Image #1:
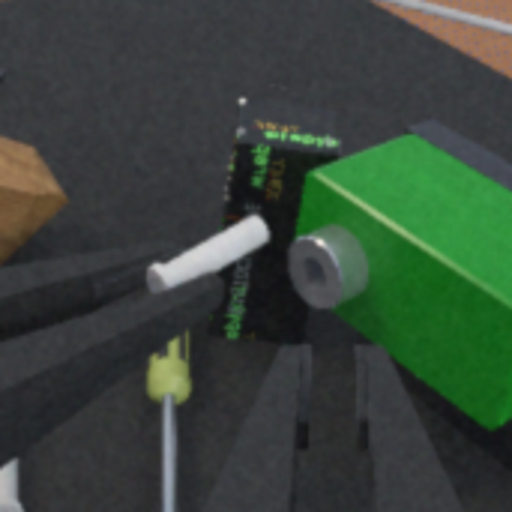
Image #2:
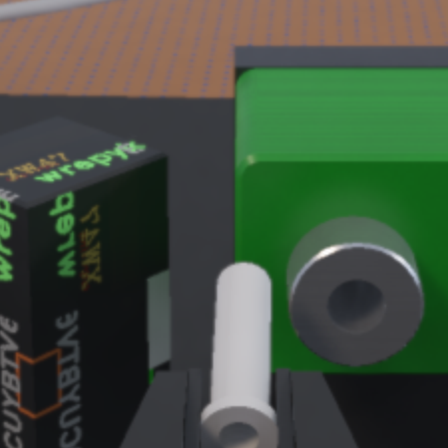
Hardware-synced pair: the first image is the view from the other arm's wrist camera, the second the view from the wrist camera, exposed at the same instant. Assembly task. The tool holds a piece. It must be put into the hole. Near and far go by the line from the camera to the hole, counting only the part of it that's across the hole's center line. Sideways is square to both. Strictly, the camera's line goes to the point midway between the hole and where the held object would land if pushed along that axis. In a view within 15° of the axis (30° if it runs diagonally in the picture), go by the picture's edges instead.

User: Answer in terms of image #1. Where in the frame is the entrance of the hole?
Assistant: (313, 273)

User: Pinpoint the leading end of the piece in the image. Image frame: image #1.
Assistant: (258, 229)

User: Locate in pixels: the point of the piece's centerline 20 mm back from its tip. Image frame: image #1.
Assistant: (194, 265)

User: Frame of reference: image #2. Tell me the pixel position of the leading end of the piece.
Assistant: (244, 285)

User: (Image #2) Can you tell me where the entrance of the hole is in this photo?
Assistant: (356, 306)

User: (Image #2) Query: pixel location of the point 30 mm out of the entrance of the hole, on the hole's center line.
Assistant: (373, 417)

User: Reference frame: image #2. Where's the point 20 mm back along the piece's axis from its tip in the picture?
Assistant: (240, 380)

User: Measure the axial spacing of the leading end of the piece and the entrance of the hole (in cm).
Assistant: 0.52

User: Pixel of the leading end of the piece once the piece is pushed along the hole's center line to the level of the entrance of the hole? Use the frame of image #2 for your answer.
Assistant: (243, 268)

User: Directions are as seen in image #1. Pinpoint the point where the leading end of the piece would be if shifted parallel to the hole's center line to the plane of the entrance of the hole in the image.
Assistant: (274, 222)

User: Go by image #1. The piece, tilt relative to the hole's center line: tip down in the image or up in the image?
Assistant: up

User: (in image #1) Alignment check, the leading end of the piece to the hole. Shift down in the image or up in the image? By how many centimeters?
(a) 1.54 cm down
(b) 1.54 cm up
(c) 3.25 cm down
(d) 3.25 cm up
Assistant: a

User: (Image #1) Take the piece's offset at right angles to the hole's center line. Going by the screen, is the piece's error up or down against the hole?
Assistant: The error is up on the screen.

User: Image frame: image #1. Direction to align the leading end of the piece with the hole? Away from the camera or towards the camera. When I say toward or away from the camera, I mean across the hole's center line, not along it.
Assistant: towards

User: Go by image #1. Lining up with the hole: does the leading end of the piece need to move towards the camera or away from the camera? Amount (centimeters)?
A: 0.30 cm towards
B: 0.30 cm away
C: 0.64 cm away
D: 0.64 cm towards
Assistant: D

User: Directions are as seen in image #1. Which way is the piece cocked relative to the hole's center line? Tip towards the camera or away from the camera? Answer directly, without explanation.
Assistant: towards

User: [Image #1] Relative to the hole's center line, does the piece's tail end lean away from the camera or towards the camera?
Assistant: away

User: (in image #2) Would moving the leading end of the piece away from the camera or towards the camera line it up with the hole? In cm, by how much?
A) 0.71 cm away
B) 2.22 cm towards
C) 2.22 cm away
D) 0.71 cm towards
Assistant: A
